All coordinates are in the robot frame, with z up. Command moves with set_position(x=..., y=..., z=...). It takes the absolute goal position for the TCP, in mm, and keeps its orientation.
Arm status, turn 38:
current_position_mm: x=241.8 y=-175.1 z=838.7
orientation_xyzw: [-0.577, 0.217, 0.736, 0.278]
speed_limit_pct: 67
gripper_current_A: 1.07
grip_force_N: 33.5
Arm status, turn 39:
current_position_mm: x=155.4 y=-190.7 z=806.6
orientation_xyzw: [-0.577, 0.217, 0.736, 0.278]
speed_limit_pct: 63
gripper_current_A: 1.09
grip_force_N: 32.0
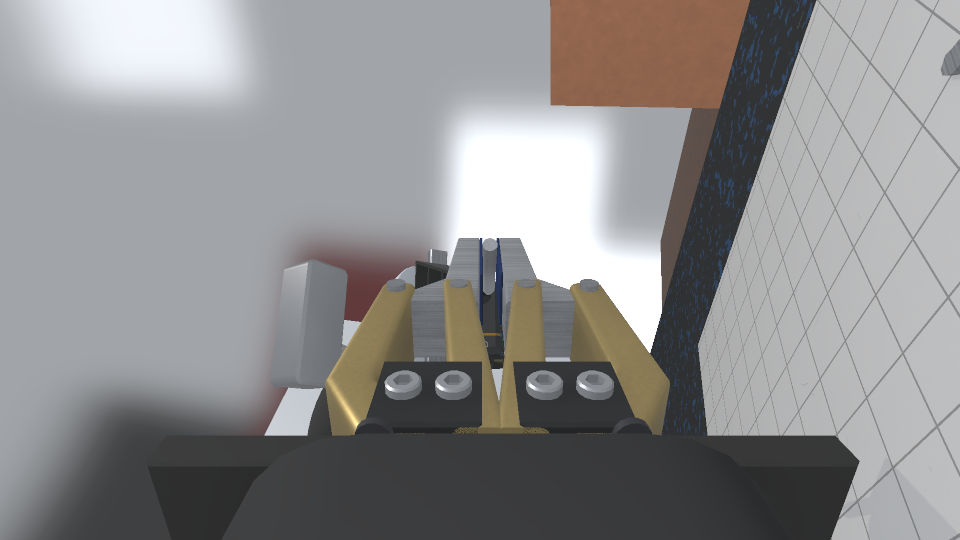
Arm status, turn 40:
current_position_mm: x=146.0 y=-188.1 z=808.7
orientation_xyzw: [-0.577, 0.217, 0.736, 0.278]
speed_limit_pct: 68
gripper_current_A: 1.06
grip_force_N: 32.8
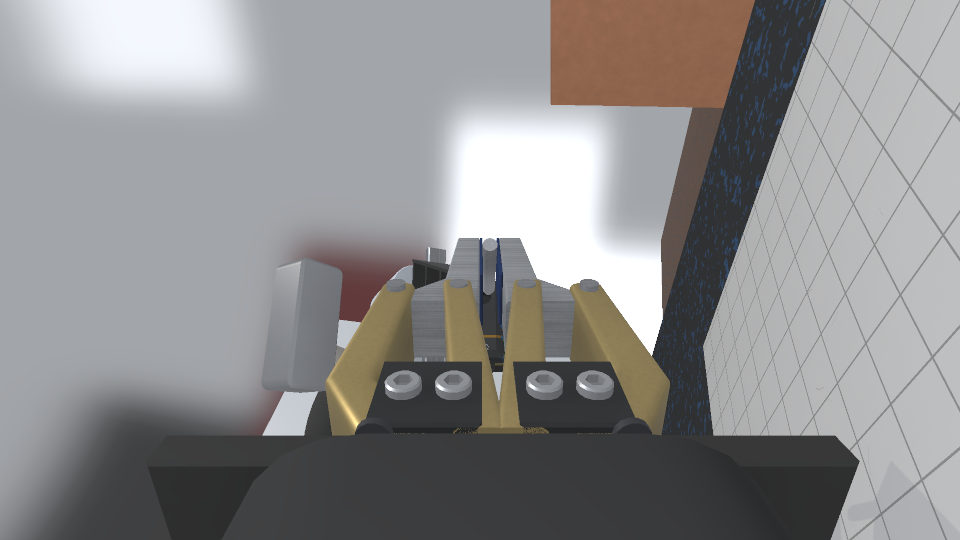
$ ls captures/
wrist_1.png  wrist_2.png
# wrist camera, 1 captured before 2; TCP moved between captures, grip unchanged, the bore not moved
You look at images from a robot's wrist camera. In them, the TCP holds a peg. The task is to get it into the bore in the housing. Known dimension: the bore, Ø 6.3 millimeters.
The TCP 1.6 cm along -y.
set_position(x=146.0, y=-204.1, z=808.7)
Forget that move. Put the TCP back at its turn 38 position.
set_position(x=241.8, y=-175.1, z=838.7)
